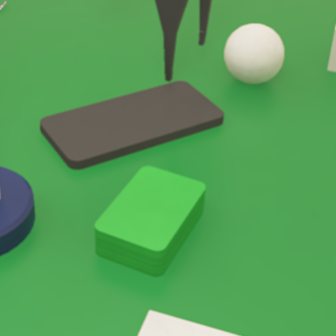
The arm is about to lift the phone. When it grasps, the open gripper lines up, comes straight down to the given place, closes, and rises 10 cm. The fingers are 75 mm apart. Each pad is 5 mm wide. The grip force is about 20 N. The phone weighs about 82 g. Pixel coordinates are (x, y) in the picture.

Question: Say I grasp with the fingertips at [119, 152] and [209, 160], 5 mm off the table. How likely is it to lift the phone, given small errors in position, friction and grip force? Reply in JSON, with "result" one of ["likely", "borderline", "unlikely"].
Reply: {"result": "unlikely"}
